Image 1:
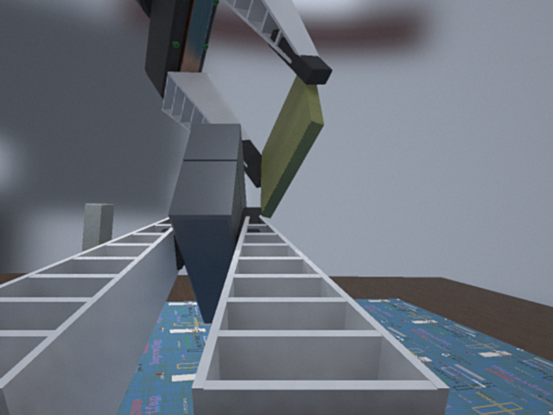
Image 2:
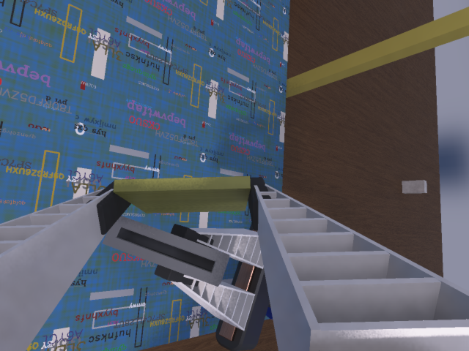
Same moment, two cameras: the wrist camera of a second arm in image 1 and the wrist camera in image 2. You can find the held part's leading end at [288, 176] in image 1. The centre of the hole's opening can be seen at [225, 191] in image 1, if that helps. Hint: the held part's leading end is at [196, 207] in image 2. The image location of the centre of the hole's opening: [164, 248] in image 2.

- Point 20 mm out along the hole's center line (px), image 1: [228, 166]
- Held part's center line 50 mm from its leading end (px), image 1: [285, 121]
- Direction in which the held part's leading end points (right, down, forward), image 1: [0.00, 0.74, -0.68]
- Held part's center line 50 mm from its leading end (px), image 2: [184, 188]
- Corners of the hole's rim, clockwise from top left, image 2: [120, 227], [214, 261], [211, 271], [116, 236]
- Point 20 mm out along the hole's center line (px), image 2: [157, 246]
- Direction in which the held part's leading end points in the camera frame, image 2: [0.01, 0.29, 0.96]
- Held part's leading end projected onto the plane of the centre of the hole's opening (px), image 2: [196, 207]
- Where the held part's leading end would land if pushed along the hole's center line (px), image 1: [288, 177]

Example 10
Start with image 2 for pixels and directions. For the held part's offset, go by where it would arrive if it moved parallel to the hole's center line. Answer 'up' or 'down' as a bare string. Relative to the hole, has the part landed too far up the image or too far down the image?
up

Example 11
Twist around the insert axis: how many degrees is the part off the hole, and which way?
21°, counterclockwise

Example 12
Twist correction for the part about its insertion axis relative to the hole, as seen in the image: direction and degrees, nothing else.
clockwise 21°

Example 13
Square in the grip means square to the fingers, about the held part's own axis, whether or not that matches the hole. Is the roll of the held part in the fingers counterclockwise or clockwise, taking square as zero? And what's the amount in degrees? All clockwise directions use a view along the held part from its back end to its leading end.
0°

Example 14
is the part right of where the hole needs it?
yes
